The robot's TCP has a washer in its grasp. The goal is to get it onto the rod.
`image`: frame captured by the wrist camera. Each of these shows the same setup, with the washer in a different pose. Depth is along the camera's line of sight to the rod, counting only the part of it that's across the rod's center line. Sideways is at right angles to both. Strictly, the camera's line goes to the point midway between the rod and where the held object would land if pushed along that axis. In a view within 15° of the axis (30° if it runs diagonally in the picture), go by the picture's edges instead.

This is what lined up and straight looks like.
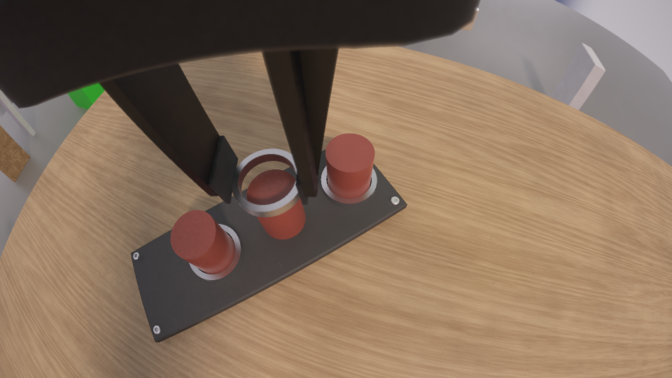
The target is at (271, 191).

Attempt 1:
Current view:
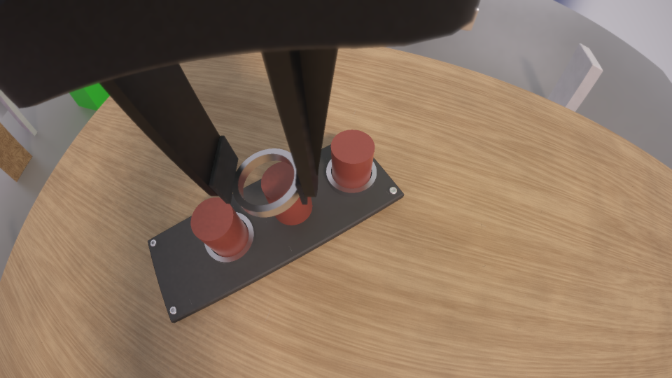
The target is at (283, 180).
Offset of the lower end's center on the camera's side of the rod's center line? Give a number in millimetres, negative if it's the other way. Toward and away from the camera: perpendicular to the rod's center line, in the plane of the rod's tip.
11.6
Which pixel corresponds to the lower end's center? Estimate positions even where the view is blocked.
(269, 184)
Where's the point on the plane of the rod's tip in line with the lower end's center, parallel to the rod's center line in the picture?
(277, 203)

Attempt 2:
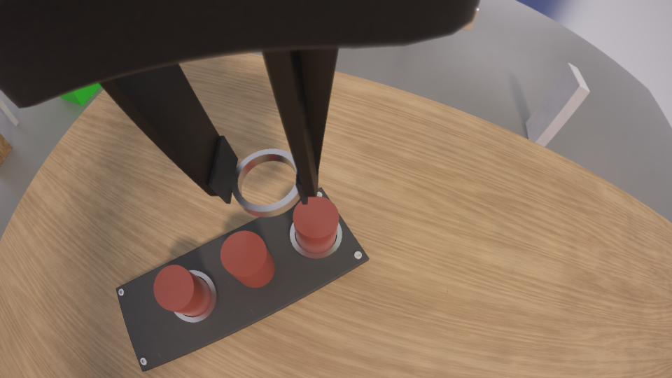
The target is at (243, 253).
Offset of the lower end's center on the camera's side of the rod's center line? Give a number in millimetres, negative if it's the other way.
-12.4
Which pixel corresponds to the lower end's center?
(269, 184)
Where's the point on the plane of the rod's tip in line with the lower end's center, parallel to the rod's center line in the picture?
(276, 213)

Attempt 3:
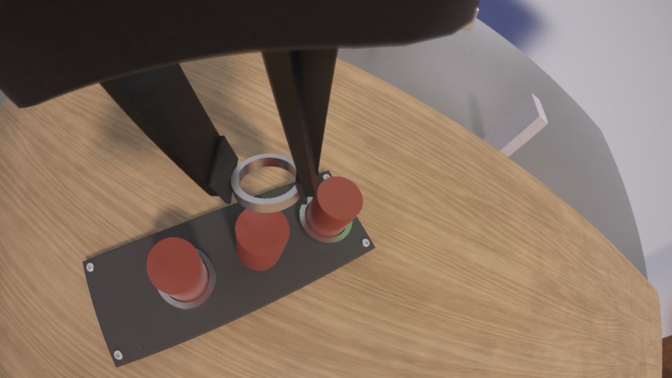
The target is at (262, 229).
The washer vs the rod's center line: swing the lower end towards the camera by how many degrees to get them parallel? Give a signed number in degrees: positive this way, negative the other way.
-15
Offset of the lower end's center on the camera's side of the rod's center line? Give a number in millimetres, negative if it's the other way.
-17.4
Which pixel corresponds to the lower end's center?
(268, 185)
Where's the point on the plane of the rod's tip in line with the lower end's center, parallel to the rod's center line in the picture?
(266, 194)

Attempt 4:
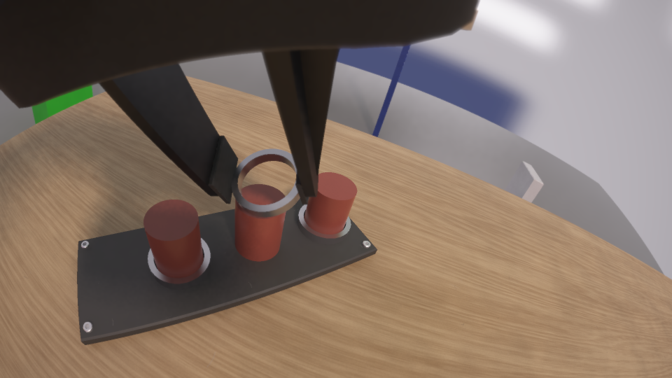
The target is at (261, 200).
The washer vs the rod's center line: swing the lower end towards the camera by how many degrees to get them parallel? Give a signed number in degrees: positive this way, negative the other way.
22
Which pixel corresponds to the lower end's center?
(269, 184)
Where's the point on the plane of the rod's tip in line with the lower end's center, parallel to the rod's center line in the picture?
(267, 201)

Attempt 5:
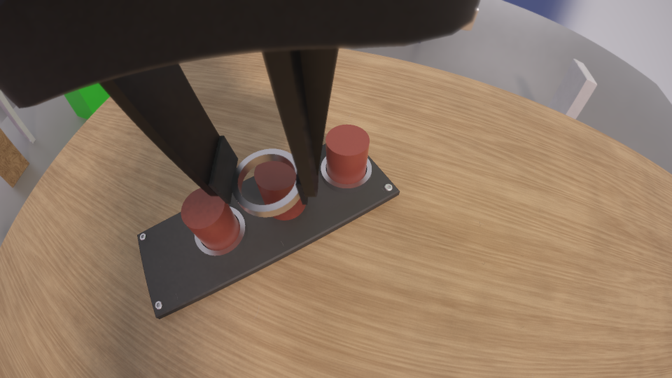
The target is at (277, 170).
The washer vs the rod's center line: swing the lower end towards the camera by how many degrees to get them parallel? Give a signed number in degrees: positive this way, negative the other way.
4
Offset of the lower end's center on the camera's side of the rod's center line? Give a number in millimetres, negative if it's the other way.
16.4
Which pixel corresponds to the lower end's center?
(269, 184)
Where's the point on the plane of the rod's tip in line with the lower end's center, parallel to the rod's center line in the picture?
(273, 199)

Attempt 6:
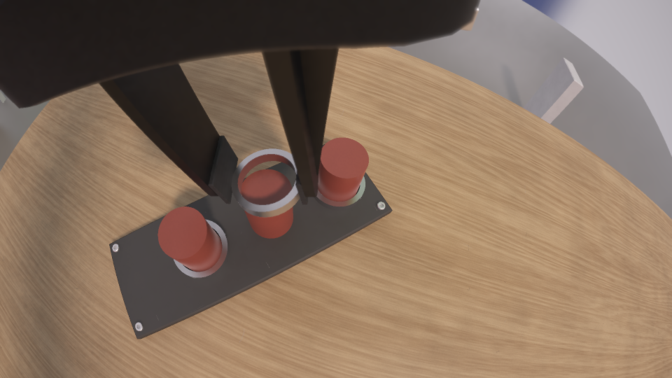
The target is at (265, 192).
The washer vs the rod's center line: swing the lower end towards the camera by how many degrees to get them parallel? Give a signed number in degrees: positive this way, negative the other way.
-5
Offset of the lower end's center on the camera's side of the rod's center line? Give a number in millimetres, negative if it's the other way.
-1.3
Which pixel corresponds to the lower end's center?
(269, 184)
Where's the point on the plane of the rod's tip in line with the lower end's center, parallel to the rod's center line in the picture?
(269, 189)

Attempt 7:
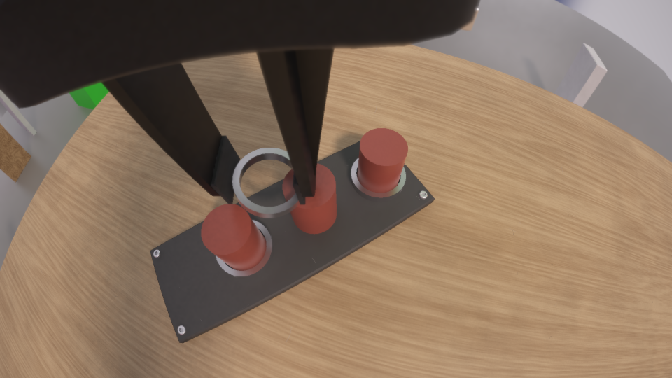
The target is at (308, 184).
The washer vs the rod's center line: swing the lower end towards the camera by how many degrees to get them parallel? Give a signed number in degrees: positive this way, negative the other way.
8
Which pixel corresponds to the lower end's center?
(269, 184)
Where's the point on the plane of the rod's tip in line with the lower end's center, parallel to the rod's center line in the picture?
(271, 190)
